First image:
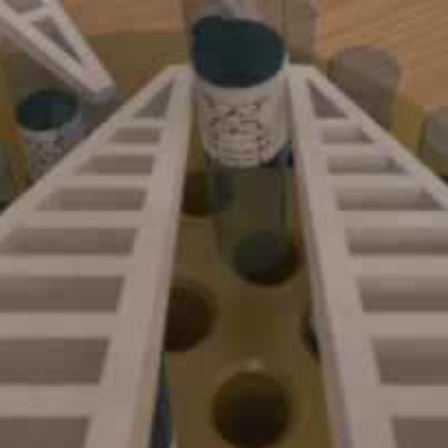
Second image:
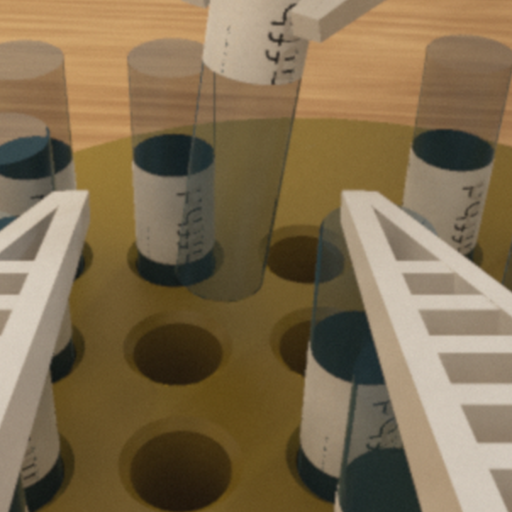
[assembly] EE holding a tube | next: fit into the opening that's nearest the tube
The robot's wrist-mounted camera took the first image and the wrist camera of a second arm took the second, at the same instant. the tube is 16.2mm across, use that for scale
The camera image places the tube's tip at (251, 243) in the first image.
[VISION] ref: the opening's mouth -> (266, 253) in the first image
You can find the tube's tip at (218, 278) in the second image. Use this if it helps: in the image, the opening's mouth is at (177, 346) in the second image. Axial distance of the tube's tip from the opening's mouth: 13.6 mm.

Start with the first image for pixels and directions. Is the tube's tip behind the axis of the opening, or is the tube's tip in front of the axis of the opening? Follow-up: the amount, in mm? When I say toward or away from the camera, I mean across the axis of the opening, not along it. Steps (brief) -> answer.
The first image: tip at (251, 243), opening at (266, 253)
The second image: tip at (218, 278), opening at (177, 346)
Let g be the gap along the axis, d the offset away from the first image's camera, and s the offset to the right in the first image
s ≈ -3.7 mm
In the first image it looks 2.1 mm out along the axis: 0.6 g + 0.8 d + 0.01 s = 2.1
In the second image it looks 12.1 mm out along the axis: 0.73 g - 0.52 d + 0.45 s = 12.1
Solving: g = 13.5 mm, d = -7.5 mm
=> In front, 7.5 mm
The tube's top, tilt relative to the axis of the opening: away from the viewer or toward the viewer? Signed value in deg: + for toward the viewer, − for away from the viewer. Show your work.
If it were straight, the tube would be seen about 37° from end-on
It's seen about 30° from end-on
Its top leans 37 - 30 = 7° toward the viewer, so its tip points away from the viewer
=> +7
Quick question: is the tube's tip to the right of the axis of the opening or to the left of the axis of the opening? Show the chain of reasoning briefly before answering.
Tip at (251, 243), opening at (266, 253)
Gap along the axis ≈ 13.6 mm
Pushed straight in, it lands at (251, 277)
Its miss has a component of 14.8 px to the left
Scale that way ≈ 4.04 px/mm
Offset = 14.8 / 4.04 = 3.7 mm
=> Left
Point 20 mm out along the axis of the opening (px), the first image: (268, 200)
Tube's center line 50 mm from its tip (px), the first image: (241, 102)
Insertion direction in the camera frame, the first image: [0.00, 0.76, 0.66]
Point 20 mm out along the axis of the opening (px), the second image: (176, 263)
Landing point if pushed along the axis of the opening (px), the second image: (217, 333)
